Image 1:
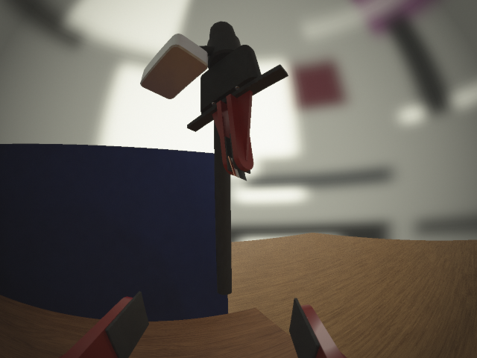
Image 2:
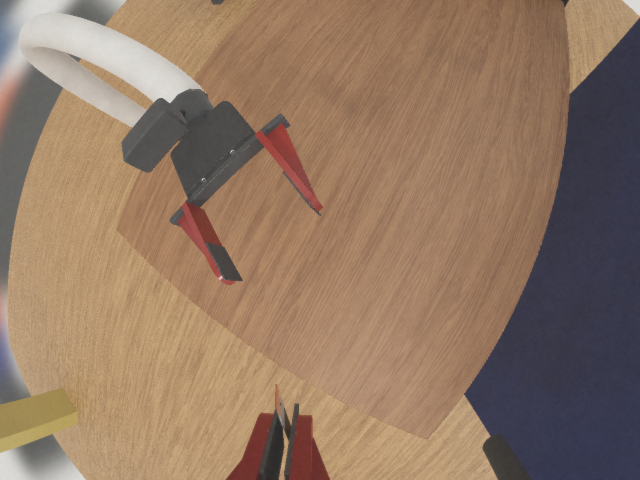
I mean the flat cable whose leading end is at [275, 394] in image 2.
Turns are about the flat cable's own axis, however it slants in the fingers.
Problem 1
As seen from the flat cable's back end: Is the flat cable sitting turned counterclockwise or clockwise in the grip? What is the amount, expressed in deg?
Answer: clockwise, 8 degrees
